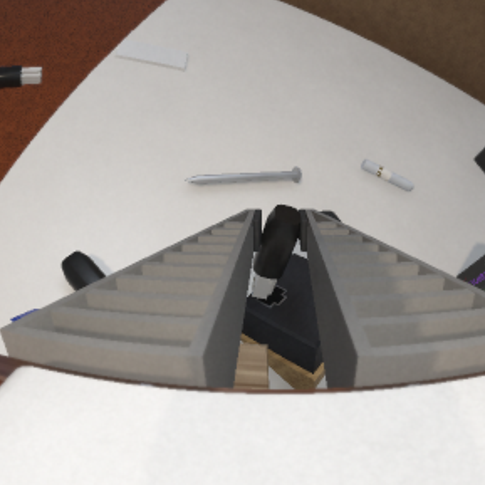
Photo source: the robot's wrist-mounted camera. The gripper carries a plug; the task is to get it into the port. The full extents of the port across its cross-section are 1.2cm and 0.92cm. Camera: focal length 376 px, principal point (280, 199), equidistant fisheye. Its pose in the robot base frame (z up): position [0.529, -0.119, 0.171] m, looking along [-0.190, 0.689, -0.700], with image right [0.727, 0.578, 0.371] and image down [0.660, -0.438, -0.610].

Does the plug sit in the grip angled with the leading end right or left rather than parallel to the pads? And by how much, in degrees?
left, 16°

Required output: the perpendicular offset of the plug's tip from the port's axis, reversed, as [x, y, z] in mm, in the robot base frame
[5.4, 1.3, 2.7]

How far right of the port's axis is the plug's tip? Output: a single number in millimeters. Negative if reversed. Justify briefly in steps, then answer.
Leading end at (259, 288), port at (271, 295)
Gap along the axis ≈ 1.7 mm
Pushed straight in, it lands at (259, 291)
Its miss has a component of 11.9 px left
Scale that way ≈ 2.16 px/mm
Offset = 11.9 / 2.16 = 5.5 mm
So: -5.5

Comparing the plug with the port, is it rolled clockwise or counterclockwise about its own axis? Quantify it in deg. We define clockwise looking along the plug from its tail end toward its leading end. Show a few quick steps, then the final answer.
Across its leading end, its midline runs from (250, 287) to (268, 290)
Matched to the port, that would run from (252, 283) to (266, 294)
So it's rolled about 35° counterclockwise
So: counterclockwise, 35°

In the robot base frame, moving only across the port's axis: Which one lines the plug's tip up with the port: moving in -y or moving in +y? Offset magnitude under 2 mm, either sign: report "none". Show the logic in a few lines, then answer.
Move right ≈ 5.5 mm, along [0.70, 0.62, 0.36]
Move away from the camera ≈ -2.8 mm, along [-0.55, 0.78, -0.28]
y: 5.5 × 0.62 + -2.8 × 0.78 = 1.2 mm
So: none

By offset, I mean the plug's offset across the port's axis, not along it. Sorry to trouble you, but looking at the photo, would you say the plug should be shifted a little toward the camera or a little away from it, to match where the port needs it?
toward

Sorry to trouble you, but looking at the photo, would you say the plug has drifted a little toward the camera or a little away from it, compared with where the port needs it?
away

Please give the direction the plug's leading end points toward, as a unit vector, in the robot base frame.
[0.22, -0.15, -0.96]
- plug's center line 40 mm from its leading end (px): (284, 222)
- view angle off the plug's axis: 44°
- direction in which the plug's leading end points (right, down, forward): [-0.28, 0.80, 0.53]
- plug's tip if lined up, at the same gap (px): (271, 292)
